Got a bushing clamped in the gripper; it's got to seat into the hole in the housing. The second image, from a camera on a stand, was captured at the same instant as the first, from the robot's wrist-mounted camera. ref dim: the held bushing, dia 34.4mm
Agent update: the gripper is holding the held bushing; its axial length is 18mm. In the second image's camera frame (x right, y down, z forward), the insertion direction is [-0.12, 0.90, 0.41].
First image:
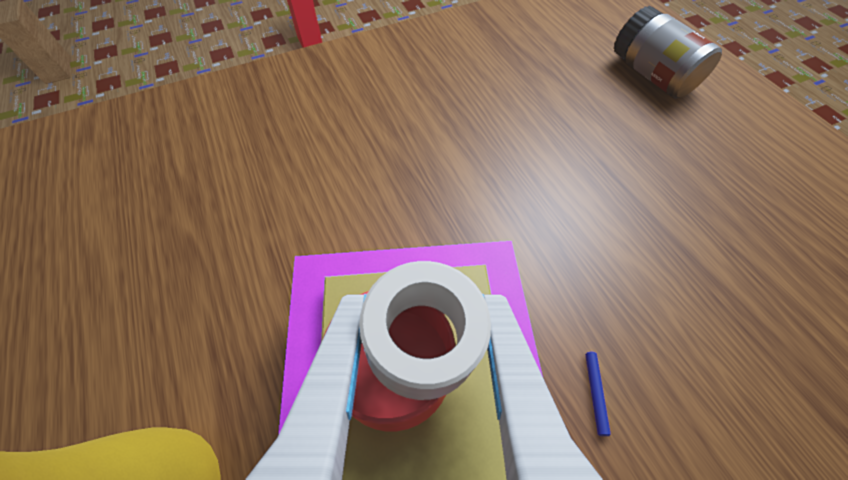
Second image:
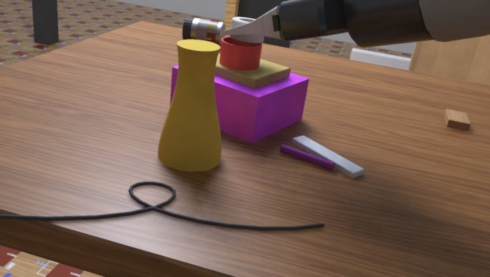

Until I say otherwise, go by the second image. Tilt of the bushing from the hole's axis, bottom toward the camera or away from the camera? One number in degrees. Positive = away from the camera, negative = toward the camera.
-2

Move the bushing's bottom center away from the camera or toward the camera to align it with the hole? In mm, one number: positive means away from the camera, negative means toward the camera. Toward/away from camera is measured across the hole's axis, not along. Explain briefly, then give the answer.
The second image: bottom at (246, 38), hole at (241, 41)
The first image: bottom at (422, 338), hole at (388, 349)
Let g be the gap along the axis, d the offset away from the second image's camera, and s the offset to the right in the second image
s ≈ 4.2 mm
In the second image it looks 3.3 mm out along the axis: 0.97 g + 0.23 d = 3.3
In the first image it looks 10.5 mm across the axis (right is positive): 0.94 d + 0.35 s = 10.5
Solving: g = 1.1 mm, d = 9.6 mm
Final answer: -9.6

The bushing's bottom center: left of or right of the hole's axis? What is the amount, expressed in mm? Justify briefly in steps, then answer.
Bottom at (246, 38), hole at (241, 41)
Gap along the axis ≈ 1.2 mm
Pushed straight in, it lands at (246, 39)
Its miss has a component of 4.2 px right
Scale that way ≈ 1.0 px/mm
Offset = 4.2 / 1.0 = 4.2 mm
Final answer: right, 4.2 mm
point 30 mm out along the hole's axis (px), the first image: (378, 314)
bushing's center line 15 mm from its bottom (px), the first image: (425, 322)
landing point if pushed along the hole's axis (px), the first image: (422, 339)

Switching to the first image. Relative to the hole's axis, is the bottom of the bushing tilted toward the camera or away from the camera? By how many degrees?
away, 1°

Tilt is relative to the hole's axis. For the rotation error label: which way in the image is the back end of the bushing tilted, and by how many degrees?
Right, 3°

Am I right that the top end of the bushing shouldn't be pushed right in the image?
Yes
